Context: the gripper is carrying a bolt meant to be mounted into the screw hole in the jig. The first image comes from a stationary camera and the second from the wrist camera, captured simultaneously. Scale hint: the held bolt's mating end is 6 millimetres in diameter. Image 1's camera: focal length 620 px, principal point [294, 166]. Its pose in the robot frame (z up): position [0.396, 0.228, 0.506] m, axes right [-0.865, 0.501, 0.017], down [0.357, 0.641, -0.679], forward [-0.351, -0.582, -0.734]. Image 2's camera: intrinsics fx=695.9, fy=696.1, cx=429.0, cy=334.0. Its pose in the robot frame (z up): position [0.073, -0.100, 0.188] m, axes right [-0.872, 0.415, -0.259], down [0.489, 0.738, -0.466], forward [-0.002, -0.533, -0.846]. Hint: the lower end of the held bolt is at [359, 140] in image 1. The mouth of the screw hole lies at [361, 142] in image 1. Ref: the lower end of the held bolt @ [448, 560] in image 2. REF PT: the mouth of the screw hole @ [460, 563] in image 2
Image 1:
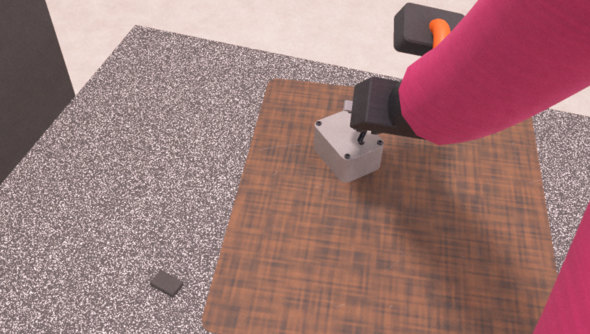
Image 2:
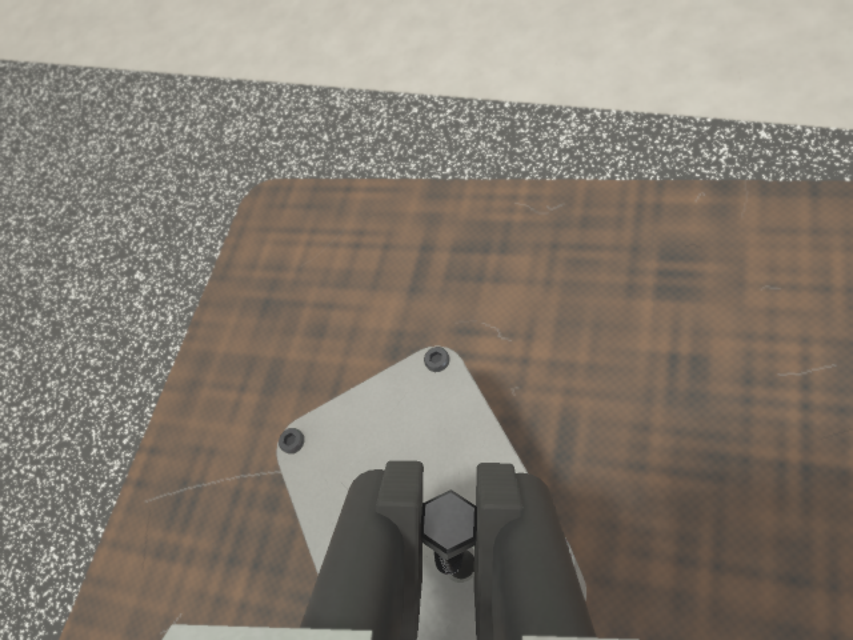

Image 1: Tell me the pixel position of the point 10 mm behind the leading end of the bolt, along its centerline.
[362, 134]

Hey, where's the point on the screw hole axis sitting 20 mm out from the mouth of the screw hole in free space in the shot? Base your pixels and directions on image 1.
[363, 128]

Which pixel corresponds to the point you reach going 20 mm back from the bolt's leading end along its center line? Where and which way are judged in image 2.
[448, 541]

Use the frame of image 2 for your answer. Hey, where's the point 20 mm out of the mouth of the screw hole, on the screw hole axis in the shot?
[437, 543]

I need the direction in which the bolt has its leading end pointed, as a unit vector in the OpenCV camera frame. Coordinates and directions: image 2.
[0.02, 0.47, 0.88]

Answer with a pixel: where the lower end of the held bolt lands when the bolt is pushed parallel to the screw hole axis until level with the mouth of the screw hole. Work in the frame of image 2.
[451, 563]

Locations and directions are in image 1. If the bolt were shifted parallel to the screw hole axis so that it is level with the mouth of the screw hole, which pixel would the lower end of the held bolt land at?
[359, 142]

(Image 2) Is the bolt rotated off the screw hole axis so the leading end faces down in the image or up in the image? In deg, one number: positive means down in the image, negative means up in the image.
-1

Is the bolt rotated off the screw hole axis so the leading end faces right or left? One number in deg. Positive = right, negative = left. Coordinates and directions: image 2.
-14

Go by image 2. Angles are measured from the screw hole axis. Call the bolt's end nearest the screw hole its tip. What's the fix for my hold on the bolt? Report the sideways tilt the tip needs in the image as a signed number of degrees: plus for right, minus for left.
14°
